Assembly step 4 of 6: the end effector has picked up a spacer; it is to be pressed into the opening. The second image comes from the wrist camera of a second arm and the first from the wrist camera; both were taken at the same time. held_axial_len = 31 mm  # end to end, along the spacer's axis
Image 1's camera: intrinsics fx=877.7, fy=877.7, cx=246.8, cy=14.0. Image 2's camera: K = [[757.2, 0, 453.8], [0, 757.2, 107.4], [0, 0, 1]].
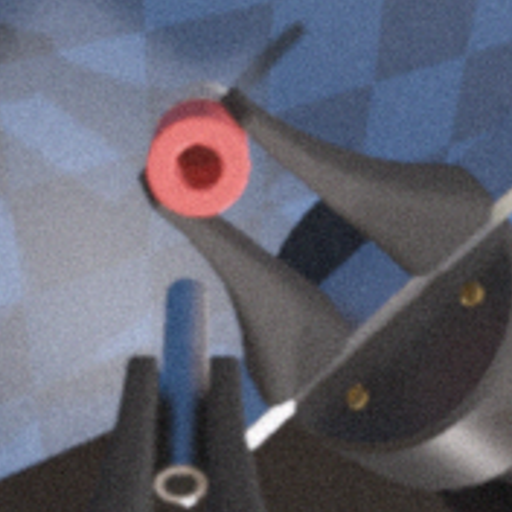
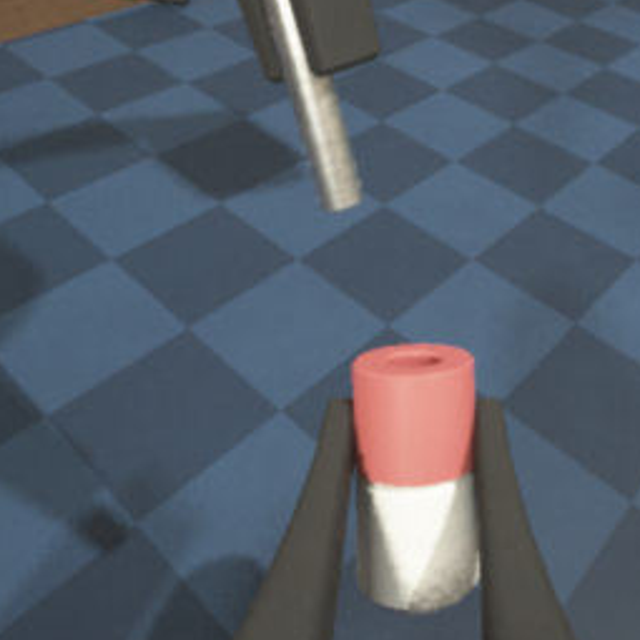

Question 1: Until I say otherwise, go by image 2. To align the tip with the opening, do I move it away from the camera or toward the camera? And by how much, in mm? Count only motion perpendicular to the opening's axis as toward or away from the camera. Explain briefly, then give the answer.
Image 2: tip at (342, 202), opening at (413, 358)
Image 1: tip at (186, 294), opening at (197, 167)
Let g be the gap along the axis, d the offset away from image 2's camera, and s the offset to the right in image 2
s ≈ -9.6 mm
In image 2 it looks 21.1 mm out along the axis: 0.97 g + 0.26 d + 0.01 s = 21.1
In image 1 it looks -0.2 mm across the axis (right is positive): -0.79 d + 0.61 s = -0.2
Solving: g = 23.8 mm, d = -7.2 mm
Answer: 7.2 mm away

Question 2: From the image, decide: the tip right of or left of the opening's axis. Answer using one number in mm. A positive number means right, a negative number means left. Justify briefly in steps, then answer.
Tip at (342, 202), opening at (413, 358)
Gap along the axis ≈ 23.9 mm
Pushed straight in, it lands at (345, 376)
Its miss has a component of 67.7 px left
Scale that way ≈ 7.02 px/mm
Offset = 67.7 / 7.02 = 9.6 mm
Answer: -9.6

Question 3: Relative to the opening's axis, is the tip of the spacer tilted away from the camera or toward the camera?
away

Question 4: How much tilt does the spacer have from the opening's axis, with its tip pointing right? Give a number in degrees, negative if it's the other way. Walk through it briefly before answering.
Tip at (342, 202)
20 mm back along its center line: (305, 64)
If it were straight, that would be at (339, 60)
The difference has a component of 32.2 px left
At about 7.32 px/mm, that's 32.2 / 7.32 = 4.4 mm
Its back end leans asin(4.4 / 20) = 13° that way, so its tip points right
Answer: 13

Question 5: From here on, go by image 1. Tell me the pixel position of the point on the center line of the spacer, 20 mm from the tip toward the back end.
(183, 405)

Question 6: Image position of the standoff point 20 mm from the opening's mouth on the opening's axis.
(194, 208)

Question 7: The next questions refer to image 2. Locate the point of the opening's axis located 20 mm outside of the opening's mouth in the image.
(409, 223)

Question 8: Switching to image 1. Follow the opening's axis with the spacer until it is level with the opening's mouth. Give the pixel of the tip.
(191, 233)

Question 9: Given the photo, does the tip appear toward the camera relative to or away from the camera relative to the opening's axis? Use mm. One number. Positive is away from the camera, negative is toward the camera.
12.0

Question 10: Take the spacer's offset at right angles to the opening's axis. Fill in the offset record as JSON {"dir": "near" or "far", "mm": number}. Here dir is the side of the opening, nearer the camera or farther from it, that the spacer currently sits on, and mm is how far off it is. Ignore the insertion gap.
{"dir": "far", "mm": 12.0}
